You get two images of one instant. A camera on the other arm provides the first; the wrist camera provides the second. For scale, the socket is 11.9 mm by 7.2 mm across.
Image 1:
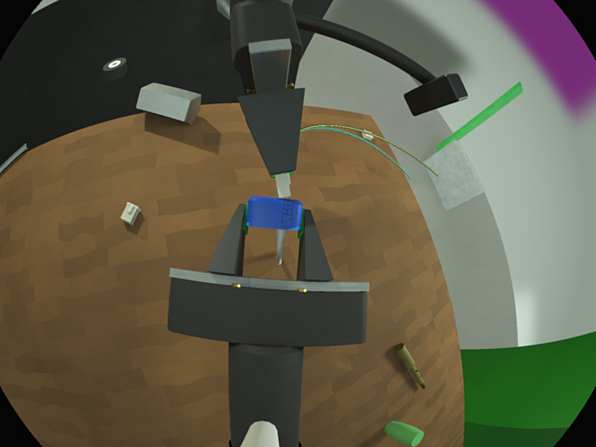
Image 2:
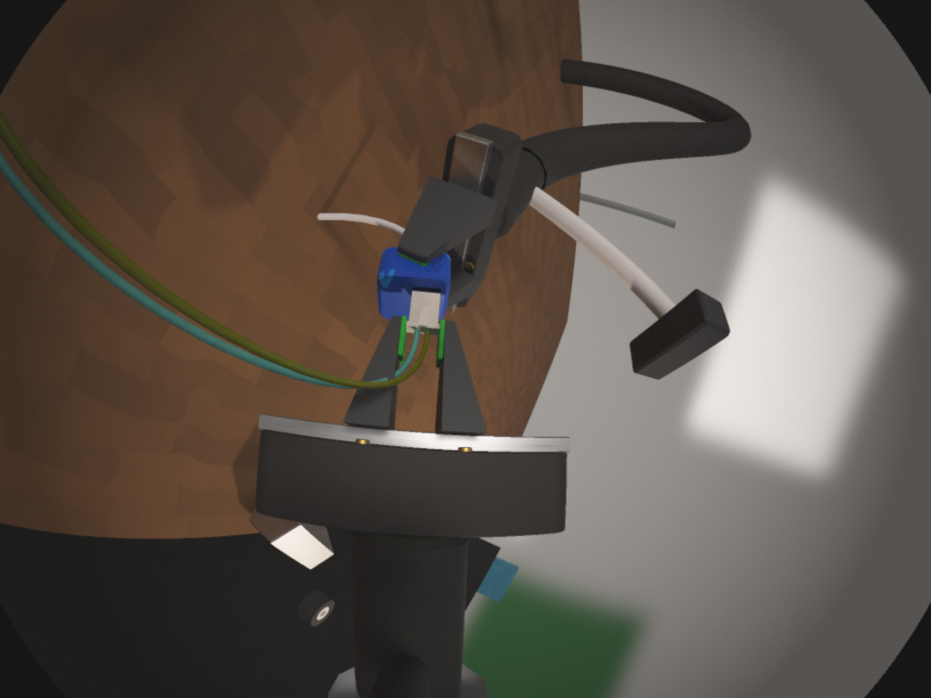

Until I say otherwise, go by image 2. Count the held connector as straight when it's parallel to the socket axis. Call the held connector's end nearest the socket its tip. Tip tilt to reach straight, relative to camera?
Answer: 15° away from the camera.

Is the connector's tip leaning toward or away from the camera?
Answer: It's leaning toward the camera.

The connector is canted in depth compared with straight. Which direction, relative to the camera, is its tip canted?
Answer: Toward the camera

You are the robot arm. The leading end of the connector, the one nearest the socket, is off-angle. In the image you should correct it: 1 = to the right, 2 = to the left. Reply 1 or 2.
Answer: 2

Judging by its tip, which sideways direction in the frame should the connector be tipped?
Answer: Left
